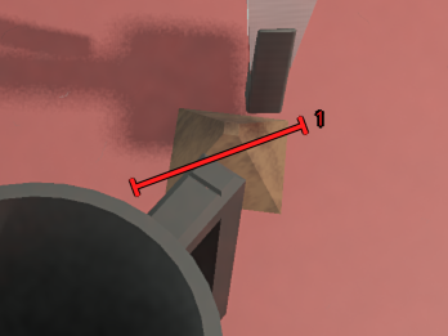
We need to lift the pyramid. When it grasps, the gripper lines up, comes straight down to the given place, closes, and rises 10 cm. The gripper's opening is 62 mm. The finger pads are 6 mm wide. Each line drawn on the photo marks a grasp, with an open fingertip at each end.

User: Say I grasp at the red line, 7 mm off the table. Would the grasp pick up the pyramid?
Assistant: No.
